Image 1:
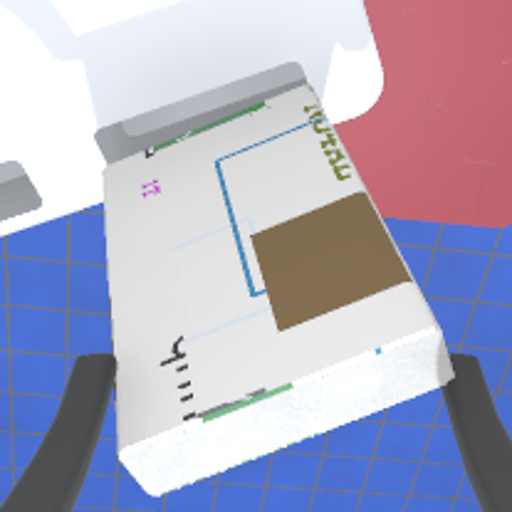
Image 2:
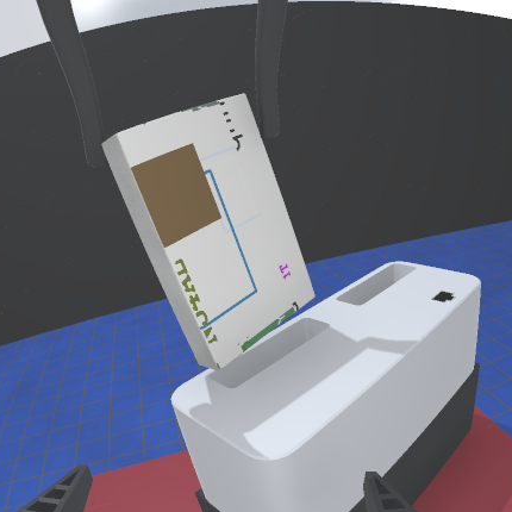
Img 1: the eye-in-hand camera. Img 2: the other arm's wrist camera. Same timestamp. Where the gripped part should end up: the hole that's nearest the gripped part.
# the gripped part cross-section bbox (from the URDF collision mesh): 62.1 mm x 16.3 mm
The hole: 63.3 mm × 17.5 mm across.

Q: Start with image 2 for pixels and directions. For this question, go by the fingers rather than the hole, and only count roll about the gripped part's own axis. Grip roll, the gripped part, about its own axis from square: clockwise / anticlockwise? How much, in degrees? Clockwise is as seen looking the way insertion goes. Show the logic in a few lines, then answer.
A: Across its tip, its midline runs from (208, 367) to (304, 295)
Square in the fingers, that would run from (198, 361) to (317, 298)
So it's rolled about 19° anticlockwise
Final answer: anticlockwise, 19 degrees
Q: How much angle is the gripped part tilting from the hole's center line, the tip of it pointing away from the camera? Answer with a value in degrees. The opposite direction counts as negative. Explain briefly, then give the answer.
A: If it were straight, the gripped part would be seen about 63° from end-on
It's seen about 66° from end-on
Its back end leans 66 - 63 = 3° further from the camera, so its tip points nearer to the camera
Final answer: -3
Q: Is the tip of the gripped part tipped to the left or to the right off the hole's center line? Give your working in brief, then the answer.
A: Tip at (260, 328)
50 mm back along its center line: (219, 223)
If it were straight, that would be at (241, 218)
The difference has a component of 22.6 px to the left
At about 2.5 px/mm, that's 22.6 / 2.5 = 9.0 mm
Its back end leans asin(9.0 / 50) = 10° that way, so its tip points to the right
Final answer: right
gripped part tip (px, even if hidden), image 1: (214, 148)
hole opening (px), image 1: (204, 122)
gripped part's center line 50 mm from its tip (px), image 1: (245, 259)
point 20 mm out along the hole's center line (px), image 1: (202, 153)
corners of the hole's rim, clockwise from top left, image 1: (90, 131), (299, 58), (318, 114), (116, 182)
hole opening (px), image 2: (273, 349)
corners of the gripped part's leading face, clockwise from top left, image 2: (198, 364), (293, 294), (316, 296), (219, 370)
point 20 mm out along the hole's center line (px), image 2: (266, 309)
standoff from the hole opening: 10.3 mm
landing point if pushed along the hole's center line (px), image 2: (264, 348)
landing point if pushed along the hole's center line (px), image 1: (215, 133)
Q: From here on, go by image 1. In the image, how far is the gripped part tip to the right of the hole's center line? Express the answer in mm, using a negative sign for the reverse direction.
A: +3.3
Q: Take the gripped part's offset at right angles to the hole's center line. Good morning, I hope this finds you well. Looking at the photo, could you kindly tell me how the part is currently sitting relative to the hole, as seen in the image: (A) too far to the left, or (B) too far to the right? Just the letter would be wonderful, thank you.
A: B
